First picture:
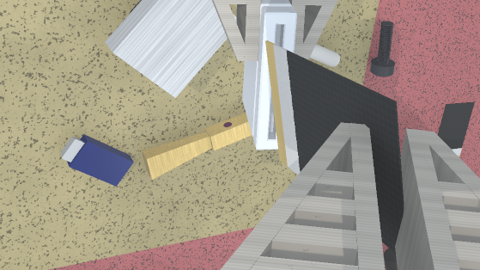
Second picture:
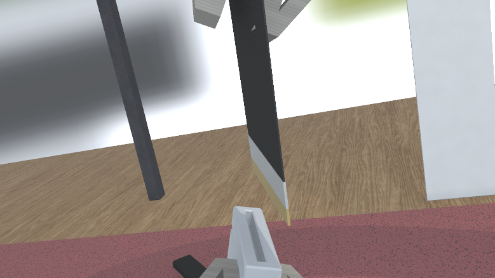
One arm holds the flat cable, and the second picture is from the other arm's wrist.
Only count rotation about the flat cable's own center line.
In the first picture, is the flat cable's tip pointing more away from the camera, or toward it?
Away

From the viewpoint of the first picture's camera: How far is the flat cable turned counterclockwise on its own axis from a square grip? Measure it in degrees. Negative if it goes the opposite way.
13
